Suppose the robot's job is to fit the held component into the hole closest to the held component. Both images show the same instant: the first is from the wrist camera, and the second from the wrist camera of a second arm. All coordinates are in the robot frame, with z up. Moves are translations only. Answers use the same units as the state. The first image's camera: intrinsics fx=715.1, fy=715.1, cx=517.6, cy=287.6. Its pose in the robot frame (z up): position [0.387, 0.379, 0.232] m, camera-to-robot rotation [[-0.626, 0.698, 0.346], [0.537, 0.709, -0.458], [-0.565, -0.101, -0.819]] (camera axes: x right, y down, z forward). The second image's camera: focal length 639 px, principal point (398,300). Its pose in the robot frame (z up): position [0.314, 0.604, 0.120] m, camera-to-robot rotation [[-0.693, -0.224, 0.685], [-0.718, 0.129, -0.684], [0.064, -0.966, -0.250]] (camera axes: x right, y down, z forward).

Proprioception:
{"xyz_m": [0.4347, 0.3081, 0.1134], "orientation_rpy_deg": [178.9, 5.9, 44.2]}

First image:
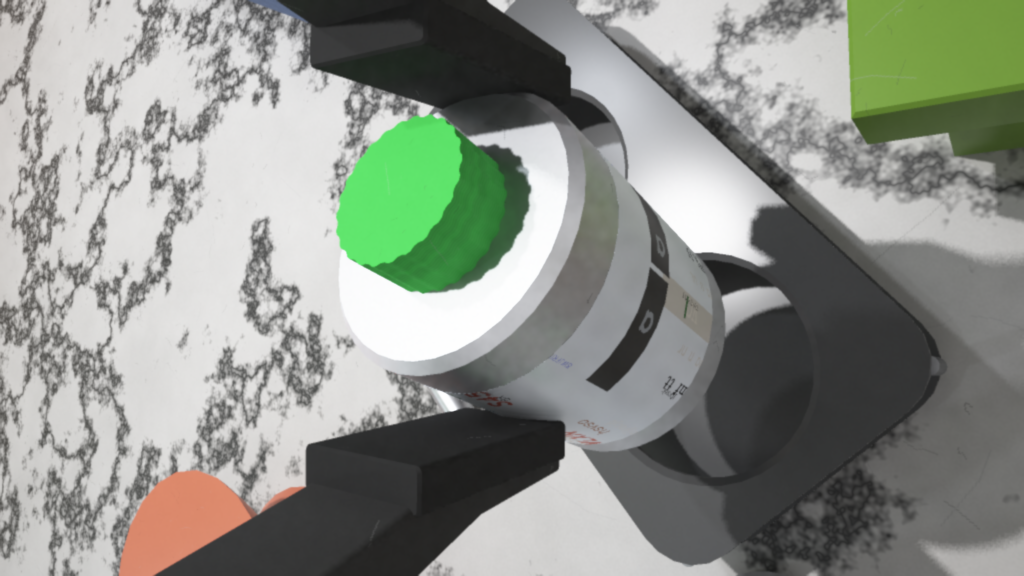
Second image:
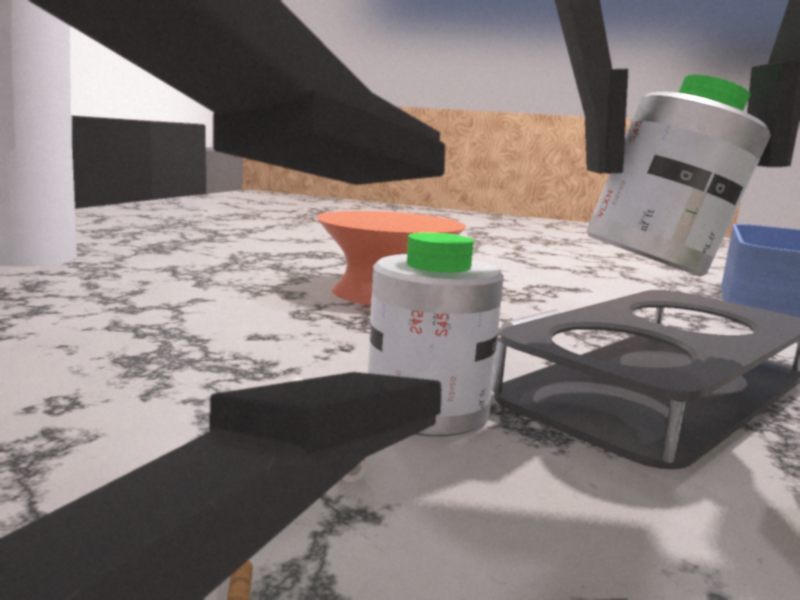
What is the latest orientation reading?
[178.9, 5.9, 44.2]
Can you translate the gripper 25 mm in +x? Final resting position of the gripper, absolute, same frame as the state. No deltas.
[0.4597, 0.3081, 0.1134]
